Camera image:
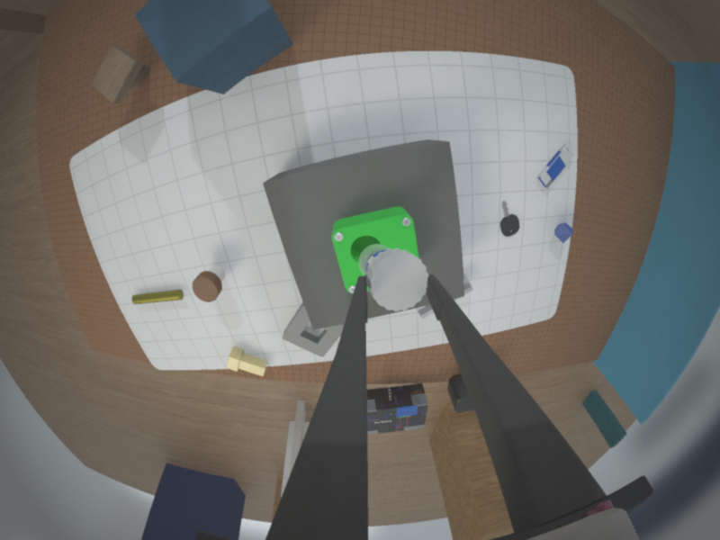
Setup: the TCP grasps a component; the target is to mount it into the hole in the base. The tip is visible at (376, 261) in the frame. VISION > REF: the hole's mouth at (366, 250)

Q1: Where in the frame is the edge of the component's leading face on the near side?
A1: (372, 246)
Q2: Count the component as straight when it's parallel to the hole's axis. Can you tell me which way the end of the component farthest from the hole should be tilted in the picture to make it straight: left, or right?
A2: Left
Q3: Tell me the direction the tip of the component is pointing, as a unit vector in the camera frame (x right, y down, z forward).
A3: [-0.16, -0.21, 0.96]
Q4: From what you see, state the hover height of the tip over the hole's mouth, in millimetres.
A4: 32 mm
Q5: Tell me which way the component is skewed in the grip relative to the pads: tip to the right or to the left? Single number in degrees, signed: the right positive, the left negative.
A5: -10
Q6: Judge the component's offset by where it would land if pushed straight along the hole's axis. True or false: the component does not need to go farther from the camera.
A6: False
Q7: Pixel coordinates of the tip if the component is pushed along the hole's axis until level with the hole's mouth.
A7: (371, 244)
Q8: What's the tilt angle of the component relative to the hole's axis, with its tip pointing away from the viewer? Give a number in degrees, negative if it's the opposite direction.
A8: +12
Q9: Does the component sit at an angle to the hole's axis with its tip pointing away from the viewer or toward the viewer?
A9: Away
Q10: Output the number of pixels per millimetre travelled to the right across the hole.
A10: 1.3
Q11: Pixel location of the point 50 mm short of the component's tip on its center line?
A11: (397, 280)
